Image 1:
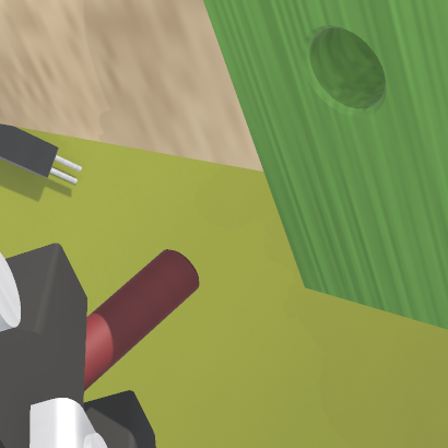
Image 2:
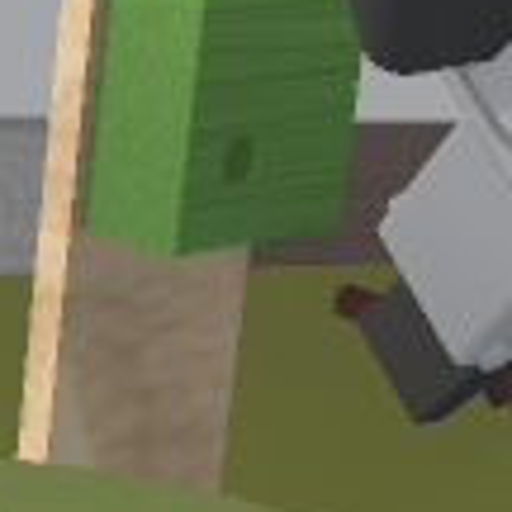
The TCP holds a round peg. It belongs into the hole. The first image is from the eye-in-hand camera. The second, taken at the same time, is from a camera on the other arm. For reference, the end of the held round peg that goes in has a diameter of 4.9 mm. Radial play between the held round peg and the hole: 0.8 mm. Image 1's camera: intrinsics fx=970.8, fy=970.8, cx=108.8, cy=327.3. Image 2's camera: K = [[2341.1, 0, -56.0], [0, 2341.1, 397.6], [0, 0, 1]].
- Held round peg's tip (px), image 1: (182, 267)
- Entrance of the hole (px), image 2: (241, 160)
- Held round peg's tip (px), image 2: (342, 299)
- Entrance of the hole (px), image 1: (342, 72)
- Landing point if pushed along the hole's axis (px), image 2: (309, 288)
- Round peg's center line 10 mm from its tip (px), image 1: (108, 333)
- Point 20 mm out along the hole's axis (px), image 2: (359, 196)
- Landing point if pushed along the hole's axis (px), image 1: (224, 230)
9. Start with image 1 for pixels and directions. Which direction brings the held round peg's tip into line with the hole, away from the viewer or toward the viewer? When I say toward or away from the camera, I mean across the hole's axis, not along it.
Toward
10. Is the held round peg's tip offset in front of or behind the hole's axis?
Behind
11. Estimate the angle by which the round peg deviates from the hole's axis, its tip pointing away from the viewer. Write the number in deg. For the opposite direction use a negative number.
-1
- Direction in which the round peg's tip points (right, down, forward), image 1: [0.70, -0.62, 0.34]
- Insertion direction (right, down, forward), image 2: [-0.67, -0.29, 0.68]
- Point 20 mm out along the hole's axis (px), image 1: (148, 240)
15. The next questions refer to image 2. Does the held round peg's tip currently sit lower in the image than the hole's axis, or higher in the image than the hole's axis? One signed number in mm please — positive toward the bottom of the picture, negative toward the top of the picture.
13.7
